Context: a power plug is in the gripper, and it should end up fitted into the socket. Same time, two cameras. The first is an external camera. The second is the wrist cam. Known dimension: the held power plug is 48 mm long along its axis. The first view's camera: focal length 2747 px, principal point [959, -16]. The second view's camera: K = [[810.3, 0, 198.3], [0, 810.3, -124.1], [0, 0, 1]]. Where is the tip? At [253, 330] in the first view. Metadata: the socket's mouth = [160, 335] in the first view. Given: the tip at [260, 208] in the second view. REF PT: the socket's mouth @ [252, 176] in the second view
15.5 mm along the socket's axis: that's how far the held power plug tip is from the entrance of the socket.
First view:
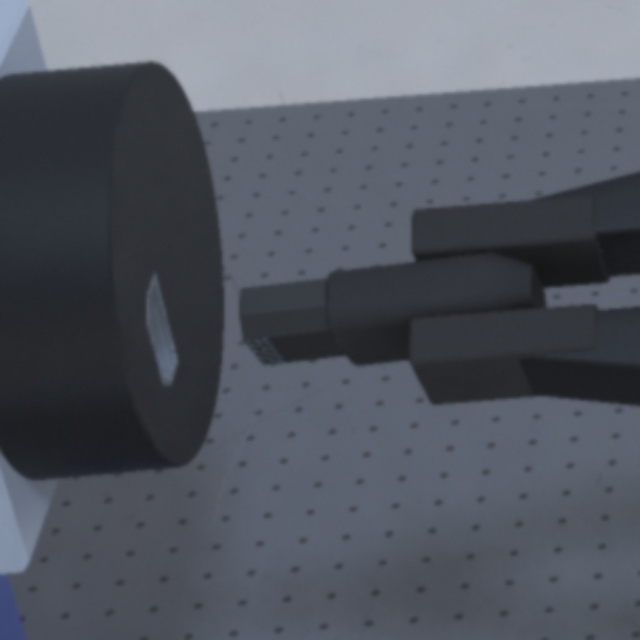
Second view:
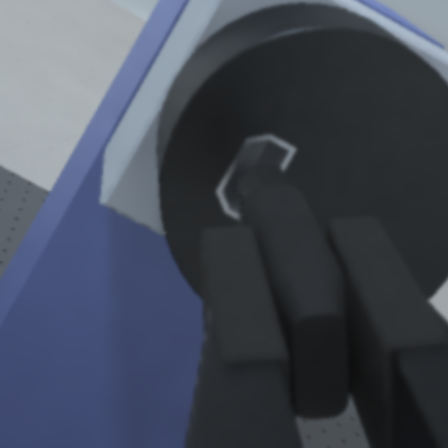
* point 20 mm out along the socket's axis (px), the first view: [281, 324]
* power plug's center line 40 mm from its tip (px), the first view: [493, 301]
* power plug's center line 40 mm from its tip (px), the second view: [308, 333]
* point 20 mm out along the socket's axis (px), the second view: [268, 222]
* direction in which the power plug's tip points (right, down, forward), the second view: [-0.09, -0.02, 1.00]
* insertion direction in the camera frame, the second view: [-0.08, -0.06, 1.00]
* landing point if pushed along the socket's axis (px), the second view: [248, 174]
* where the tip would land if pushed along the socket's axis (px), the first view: [159, 339]
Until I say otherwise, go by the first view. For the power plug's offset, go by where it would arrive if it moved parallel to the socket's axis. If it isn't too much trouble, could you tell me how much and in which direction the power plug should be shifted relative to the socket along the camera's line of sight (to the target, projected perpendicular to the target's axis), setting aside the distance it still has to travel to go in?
0.8 mm away from the camera
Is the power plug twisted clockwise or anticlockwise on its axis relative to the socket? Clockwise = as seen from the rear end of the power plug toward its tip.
anticlockwise
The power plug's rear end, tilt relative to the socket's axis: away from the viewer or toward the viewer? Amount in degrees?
toward, 1°
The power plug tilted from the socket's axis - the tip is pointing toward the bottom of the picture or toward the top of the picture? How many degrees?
down, 1°
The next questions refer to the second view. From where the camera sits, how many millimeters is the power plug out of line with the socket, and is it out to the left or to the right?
0.7 mm, to the left
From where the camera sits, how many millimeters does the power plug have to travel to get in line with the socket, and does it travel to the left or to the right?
0.7 mm, to the right
